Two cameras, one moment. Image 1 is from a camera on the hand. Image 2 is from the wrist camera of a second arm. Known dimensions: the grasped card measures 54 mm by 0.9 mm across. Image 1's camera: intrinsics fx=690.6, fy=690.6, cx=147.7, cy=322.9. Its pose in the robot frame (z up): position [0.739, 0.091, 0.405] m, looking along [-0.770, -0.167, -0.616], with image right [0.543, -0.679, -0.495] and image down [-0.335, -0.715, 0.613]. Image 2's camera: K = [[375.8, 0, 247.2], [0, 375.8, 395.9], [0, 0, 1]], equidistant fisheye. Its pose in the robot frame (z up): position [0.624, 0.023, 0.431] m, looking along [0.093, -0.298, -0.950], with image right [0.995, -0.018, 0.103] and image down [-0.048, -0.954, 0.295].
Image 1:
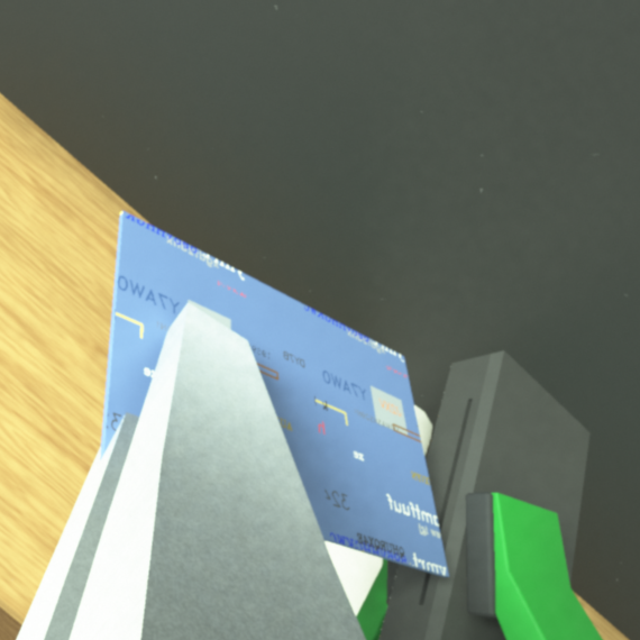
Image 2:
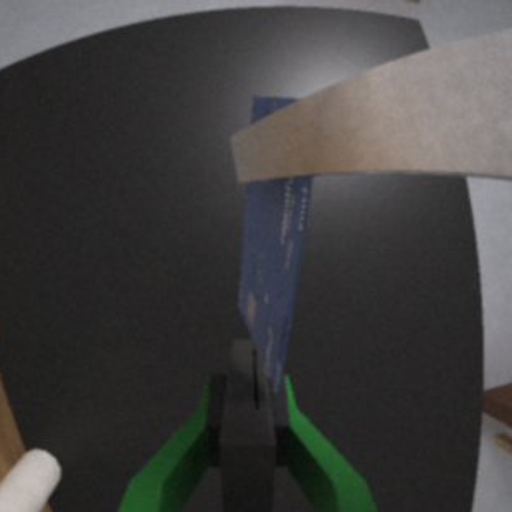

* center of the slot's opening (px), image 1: [447, 493]
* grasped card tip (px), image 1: [423, 456]
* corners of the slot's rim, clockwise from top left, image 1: [467, 402], [471, 401], [424, 600], [419, 599]
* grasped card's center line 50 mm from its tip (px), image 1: [264, 389]
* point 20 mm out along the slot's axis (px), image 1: [391, 445]
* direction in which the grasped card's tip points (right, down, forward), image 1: [0.81, 0.36, 0.46]
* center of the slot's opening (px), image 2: [255, 373]
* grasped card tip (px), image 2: [256, 344]
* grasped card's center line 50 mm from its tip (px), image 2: [268, 214]
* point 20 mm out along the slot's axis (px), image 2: [255, 322]
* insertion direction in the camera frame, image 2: [0.00, 0.89, 0.46]
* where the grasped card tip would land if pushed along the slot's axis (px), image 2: [255, 370]
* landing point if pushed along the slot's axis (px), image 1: [451, 480]
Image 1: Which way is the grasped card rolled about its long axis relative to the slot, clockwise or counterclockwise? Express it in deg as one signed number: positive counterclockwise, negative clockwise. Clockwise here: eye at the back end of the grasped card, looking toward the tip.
14.5
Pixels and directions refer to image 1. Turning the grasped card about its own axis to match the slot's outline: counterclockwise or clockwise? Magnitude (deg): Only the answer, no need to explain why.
clockwise, 14.5°
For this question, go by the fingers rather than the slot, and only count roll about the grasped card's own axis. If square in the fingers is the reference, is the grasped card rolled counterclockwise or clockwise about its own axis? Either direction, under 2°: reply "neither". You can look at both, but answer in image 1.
clockwise
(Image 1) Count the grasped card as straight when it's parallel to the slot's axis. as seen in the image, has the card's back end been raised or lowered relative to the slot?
it's been lowered.
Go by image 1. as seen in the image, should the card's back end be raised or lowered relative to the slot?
it should be raised.
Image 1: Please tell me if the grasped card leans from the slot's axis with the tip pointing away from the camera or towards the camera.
away
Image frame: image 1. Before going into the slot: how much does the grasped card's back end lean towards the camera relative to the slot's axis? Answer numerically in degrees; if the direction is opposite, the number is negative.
13.9
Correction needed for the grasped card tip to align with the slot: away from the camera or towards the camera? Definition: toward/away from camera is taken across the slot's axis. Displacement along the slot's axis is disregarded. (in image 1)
towards
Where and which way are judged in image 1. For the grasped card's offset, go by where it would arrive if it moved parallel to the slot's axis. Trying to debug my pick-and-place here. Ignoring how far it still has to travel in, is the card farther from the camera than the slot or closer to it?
Farther
